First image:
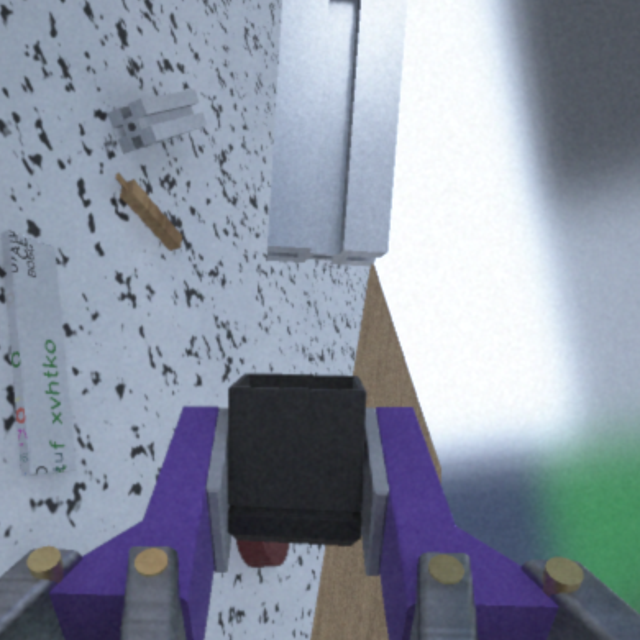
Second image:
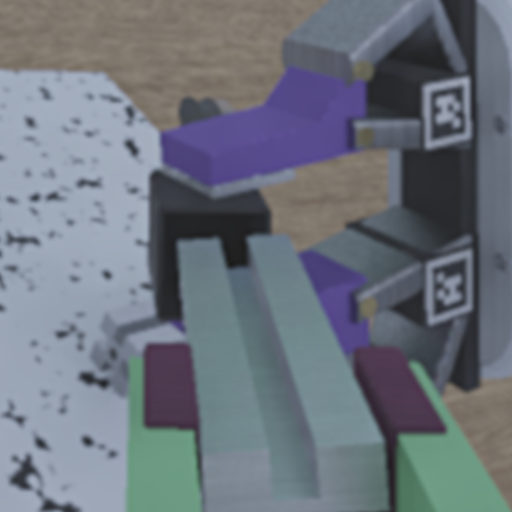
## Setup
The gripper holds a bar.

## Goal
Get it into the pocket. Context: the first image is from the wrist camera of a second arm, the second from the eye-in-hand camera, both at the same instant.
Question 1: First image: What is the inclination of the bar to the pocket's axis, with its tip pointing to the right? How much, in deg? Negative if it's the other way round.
-2
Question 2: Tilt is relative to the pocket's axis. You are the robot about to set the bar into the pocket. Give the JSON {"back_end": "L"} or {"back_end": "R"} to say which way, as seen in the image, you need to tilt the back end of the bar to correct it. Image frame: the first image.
{"back_end": "L"}
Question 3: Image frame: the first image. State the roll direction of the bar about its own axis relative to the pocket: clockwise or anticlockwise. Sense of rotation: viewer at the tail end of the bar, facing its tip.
Anticlockwise
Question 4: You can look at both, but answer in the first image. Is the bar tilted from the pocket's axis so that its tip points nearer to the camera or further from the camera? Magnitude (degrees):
Nearer, 3°
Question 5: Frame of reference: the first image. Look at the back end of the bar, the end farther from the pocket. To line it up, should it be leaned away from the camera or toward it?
Toward it
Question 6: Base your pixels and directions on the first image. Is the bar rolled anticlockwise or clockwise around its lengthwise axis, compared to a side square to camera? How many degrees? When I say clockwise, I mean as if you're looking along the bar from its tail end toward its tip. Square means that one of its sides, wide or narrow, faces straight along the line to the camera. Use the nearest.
Anticlockwise, 4°
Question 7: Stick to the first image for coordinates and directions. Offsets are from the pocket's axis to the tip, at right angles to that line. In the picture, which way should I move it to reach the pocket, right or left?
left
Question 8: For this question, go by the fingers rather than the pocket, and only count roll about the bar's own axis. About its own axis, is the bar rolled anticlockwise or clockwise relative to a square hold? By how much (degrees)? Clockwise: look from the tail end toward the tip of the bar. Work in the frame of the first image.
Anticlockwise, 5°
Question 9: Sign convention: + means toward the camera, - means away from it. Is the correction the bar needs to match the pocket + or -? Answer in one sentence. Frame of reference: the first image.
The correction is -.
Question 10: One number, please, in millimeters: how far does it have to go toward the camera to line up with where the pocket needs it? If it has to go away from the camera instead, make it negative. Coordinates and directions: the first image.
-1.1 mm
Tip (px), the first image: (322, 257)
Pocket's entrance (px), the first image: (298, 380)
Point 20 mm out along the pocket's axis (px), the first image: (301, 272)
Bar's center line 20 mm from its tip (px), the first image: (330, 143)
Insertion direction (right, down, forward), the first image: [-0.01, 0.99, 0.13]
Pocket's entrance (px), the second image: (214, 264)
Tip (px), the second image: (236, 293)
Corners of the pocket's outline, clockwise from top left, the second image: (163, 213), (266, 212), (264, 315), (161, 316)
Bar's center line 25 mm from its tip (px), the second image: (252, 354)
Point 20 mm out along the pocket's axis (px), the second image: (228, 307)
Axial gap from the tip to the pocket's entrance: 22.8 mm
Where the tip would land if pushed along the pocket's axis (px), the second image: (219, 246)
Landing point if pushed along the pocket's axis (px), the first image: (318, 382)
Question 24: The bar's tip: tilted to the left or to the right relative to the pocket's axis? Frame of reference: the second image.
Right
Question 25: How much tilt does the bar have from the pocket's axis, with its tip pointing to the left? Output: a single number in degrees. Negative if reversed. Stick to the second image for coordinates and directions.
-2
